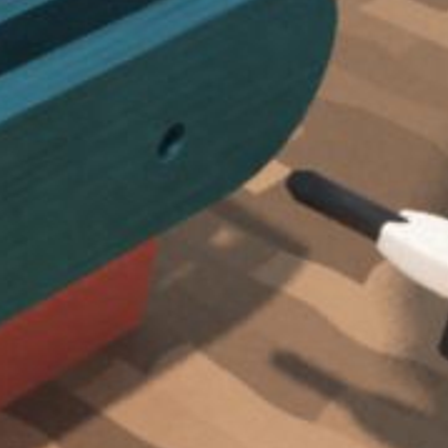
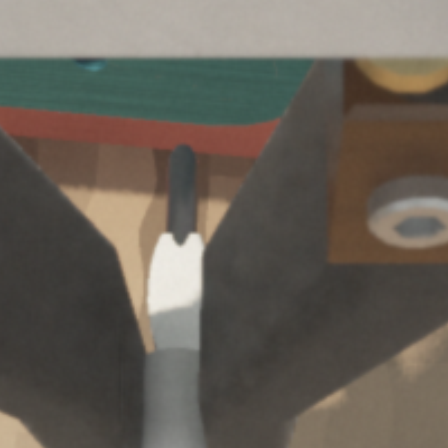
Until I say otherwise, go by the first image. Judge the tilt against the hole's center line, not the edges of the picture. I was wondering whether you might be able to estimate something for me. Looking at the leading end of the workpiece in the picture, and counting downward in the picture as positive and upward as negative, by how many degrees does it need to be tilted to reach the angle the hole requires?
-4°
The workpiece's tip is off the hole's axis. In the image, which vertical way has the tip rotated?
Down
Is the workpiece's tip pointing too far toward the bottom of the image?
Yes
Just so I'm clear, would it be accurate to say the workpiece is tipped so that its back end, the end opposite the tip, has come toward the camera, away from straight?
No
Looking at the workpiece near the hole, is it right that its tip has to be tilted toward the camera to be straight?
No
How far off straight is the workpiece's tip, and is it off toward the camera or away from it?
5°, toward the camera
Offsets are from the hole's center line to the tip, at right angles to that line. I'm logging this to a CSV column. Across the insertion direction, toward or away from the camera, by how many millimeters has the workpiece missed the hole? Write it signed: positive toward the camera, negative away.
-13
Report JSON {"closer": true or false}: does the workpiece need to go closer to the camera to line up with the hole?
{"closer": true}
